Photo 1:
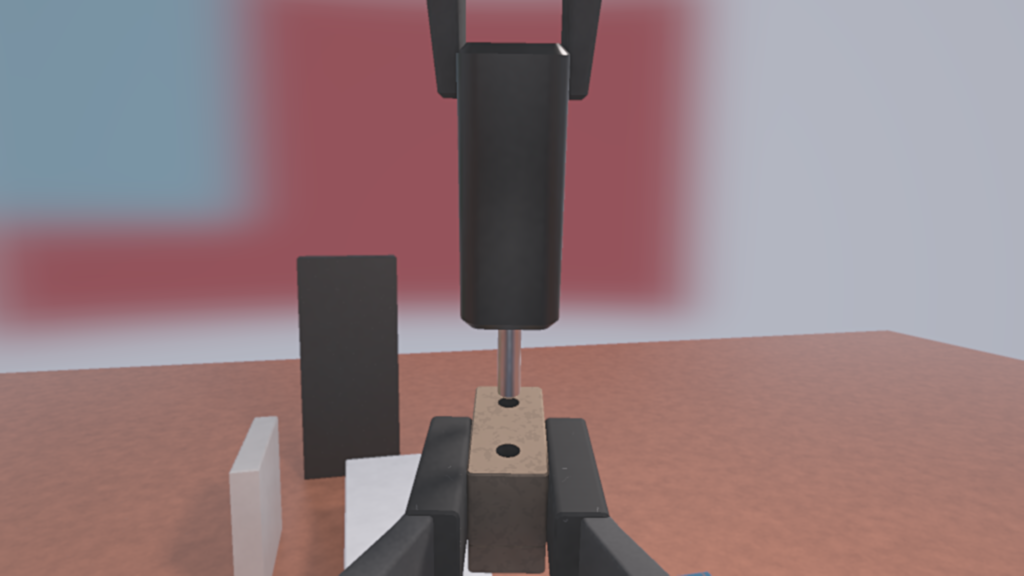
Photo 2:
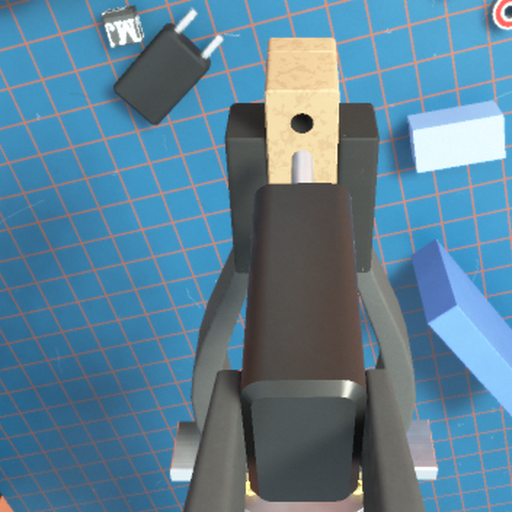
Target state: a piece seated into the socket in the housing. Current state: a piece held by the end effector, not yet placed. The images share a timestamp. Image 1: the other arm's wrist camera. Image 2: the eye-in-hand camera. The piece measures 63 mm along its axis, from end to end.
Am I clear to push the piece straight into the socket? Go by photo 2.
Yes. It's lined up and straight, so push it straight in.

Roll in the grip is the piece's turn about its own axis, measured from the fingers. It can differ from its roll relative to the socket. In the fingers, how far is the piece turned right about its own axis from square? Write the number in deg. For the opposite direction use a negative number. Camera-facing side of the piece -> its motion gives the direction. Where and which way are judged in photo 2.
0

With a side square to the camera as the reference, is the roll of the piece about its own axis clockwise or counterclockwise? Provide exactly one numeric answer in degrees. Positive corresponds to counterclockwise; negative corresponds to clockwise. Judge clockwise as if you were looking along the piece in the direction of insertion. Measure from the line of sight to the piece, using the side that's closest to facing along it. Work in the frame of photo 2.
0
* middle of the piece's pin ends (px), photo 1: (509, 371)
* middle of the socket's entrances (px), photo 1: (508, 424)
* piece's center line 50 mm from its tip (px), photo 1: (512, 123)
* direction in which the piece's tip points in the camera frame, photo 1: [-0.01, 0.94, 0.34]
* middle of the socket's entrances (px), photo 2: (302, 160)
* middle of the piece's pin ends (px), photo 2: (302, 195)
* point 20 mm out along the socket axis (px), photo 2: (302, 217)
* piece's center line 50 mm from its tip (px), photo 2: (303, 383)
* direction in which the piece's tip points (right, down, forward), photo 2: [-0.01, -0.71, 0.70]
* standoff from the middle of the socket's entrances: 12.7 mm
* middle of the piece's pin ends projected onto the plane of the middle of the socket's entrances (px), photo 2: (302, 160)
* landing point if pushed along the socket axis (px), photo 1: (508, 424)
